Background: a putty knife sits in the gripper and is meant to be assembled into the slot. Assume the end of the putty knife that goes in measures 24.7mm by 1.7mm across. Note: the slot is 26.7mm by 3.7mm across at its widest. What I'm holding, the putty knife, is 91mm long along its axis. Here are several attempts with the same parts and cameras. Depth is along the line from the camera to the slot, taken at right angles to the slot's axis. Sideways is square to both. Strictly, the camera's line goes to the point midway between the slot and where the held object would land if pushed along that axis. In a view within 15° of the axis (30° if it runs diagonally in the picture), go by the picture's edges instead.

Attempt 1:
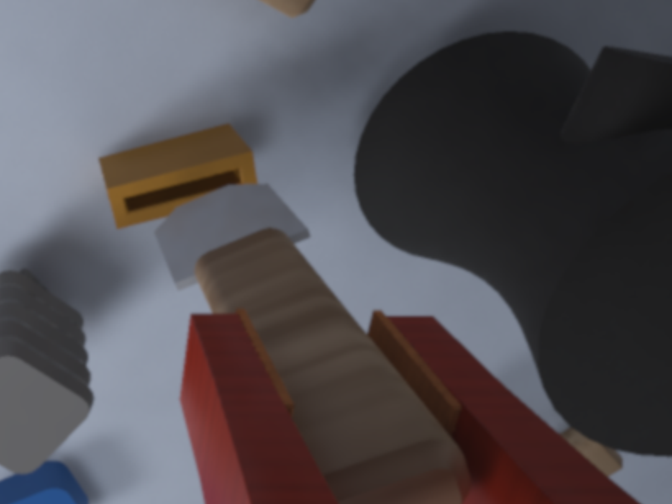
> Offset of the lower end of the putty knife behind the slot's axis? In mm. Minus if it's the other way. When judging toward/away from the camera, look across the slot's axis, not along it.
-1.5

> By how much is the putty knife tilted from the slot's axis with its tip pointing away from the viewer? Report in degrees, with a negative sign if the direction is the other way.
+2

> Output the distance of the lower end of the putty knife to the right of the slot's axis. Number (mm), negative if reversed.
+3.1

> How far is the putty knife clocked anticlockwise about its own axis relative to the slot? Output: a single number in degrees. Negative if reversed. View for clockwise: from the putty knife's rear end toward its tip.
+10

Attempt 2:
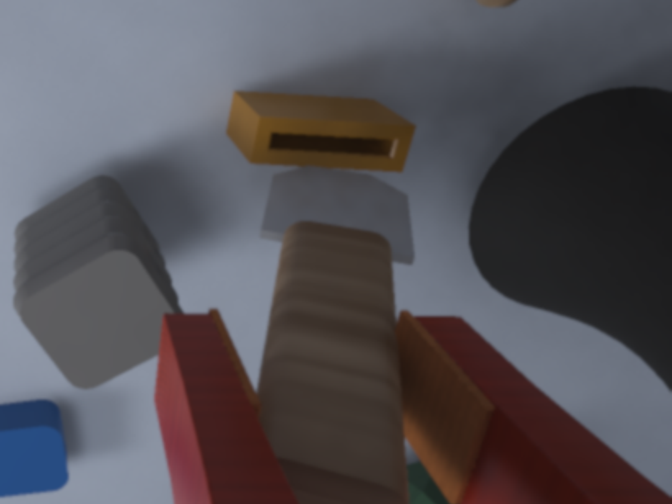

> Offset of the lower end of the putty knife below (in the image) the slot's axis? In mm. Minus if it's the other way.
+2.7

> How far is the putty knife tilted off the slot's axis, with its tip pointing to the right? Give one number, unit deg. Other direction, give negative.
+21

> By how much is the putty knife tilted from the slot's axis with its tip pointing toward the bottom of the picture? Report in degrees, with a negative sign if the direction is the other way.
-5

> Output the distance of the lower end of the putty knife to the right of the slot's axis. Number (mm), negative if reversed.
-1.7

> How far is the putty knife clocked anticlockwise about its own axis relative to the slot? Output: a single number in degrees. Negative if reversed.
+3

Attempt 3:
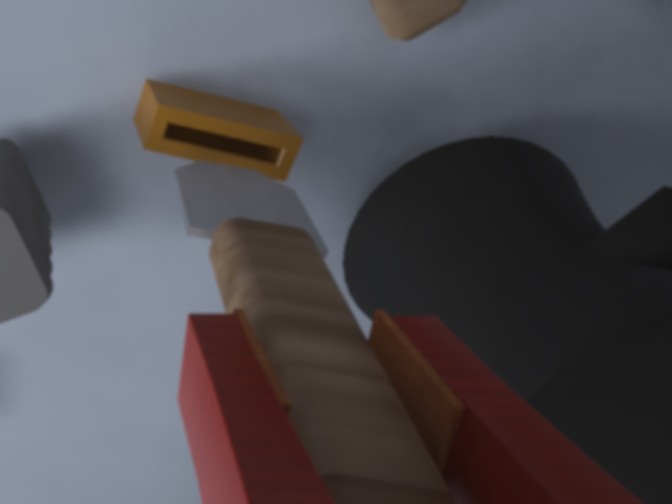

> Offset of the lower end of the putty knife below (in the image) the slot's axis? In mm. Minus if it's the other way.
+1.3

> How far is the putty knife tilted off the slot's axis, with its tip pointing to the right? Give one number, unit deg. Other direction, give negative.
+3

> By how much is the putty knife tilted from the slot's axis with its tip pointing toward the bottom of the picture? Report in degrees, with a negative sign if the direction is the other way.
-3

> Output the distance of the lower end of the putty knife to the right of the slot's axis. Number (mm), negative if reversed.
-1.5

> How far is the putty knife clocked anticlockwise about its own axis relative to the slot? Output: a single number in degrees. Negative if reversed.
+4
